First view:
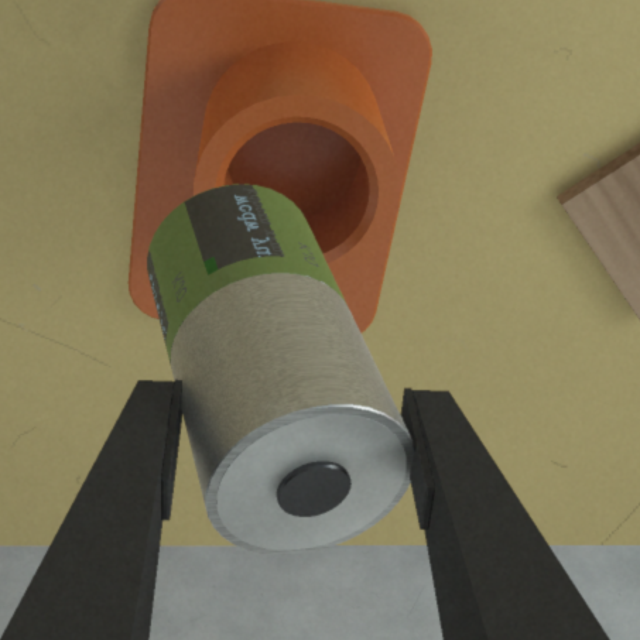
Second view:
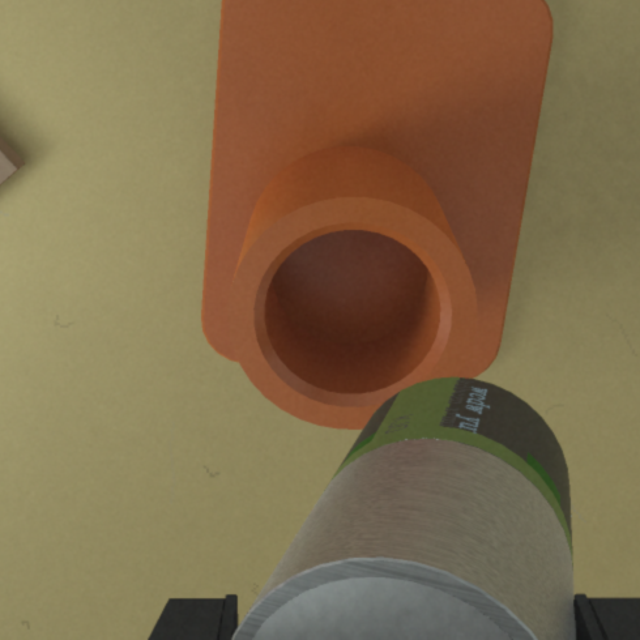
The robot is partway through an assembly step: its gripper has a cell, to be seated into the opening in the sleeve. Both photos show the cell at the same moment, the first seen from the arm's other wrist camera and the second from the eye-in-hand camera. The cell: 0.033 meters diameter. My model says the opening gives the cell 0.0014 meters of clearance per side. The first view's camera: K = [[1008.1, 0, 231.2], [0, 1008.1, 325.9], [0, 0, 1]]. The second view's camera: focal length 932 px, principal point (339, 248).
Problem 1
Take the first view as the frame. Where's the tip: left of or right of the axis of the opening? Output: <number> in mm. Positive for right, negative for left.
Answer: -14.6
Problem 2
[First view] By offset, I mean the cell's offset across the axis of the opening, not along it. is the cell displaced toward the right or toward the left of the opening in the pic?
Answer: toward the left
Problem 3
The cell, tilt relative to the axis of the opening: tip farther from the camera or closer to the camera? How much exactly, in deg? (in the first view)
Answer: 10° closer
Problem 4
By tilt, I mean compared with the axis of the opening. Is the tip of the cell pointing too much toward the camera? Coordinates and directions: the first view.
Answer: Yes
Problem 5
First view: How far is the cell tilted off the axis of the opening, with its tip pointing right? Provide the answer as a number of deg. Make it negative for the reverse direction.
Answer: -13
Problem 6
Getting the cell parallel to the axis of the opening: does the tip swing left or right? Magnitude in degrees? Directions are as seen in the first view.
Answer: 13° right
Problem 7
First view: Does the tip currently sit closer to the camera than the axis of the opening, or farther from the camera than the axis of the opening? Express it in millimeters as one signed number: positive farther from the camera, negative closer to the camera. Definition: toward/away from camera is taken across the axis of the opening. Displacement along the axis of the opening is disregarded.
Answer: -7.8
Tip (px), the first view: (229, 255)
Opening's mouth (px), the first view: (296, 196)
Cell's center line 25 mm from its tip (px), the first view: (258, 335)
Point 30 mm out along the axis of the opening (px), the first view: (300, 249)
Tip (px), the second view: (458, 481)
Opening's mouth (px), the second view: (352, 317)
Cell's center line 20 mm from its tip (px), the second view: (443, 537)
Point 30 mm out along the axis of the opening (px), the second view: (357, 383)
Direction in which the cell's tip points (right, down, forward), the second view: [0.22, -0.13, 0.97]
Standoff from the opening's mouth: 49.3 mm
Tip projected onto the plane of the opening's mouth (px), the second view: (425, 350)
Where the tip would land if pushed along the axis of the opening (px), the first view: (235, 166)
